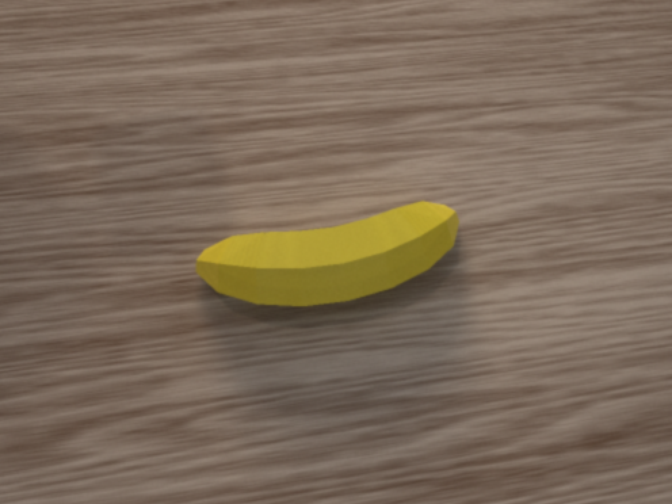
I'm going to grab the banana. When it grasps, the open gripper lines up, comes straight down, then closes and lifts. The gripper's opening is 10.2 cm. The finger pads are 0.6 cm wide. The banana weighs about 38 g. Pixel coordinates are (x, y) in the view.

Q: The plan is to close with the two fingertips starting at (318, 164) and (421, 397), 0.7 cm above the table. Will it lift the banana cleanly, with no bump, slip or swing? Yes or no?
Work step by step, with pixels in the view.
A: Way in: clear.
The fingers overlap it by 1.8 cm from their tips.
Width at the pads: 2.8 cm
Once gripped, the pads press on it head-on.
Weight: about 38 g
Center of mass: (337, 257), 0.9 cm horizontally from the middle of where it's gripped
The pads can hold that.
Answer: Yes
